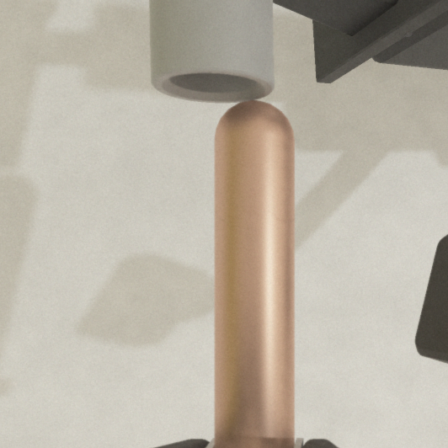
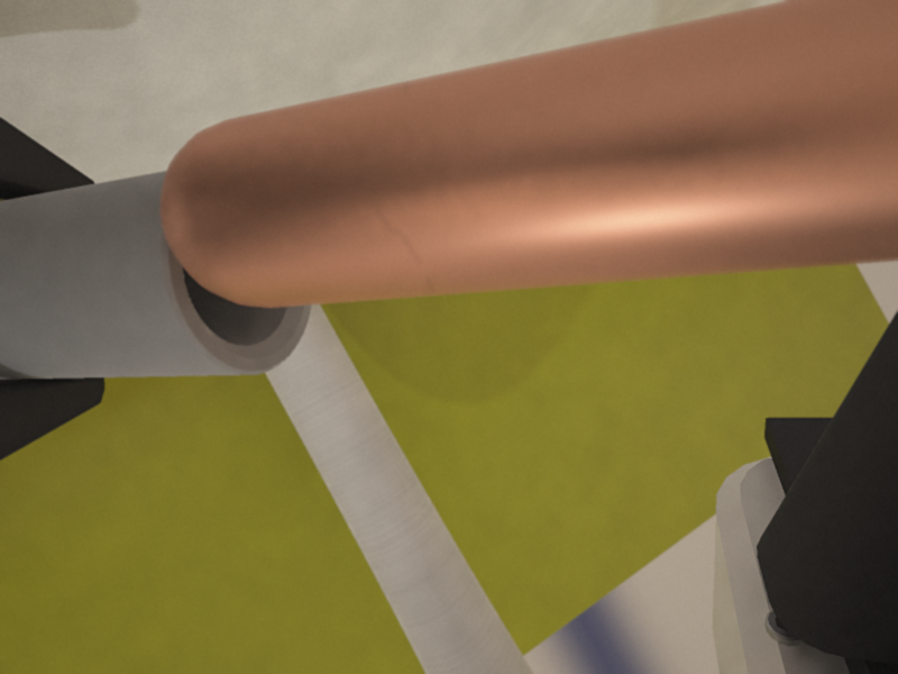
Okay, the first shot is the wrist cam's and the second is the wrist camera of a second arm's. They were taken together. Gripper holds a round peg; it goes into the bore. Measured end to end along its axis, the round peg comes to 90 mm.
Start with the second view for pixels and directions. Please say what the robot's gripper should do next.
Move the round peg 0.5 cm down in the image and 0.8 cm away from the camera. Then slide it straight in.
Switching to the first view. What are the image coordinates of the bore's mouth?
x=214, y=88
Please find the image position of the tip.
x=255, y=102
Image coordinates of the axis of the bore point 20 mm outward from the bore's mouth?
x=216, y=191
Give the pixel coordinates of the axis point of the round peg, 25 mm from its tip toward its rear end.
x=255, y=223
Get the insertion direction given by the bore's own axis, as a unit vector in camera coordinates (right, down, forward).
[-0.02, -1.00, 0.00]
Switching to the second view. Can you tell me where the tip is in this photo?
x=193, y=225
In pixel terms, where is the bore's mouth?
x=253, y=269
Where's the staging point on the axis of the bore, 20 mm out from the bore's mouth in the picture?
x=418, y=253
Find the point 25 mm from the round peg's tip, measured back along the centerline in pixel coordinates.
x=442, y=191
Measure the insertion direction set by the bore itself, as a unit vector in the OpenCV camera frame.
[-0.94, 0.04, 0.33]
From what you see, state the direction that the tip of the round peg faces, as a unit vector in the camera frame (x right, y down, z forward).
[-0.95, 0.05, 0.31]
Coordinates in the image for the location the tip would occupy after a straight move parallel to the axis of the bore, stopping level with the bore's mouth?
x=184, y=226
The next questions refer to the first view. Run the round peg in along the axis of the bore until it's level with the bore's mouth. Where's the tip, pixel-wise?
x=254, y=97
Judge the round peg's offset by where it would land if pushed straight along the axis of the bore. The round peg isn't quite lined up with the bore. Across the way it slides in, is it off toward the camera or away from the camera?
away
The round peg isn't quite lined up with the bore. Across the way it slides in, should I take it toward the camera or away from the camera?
toward
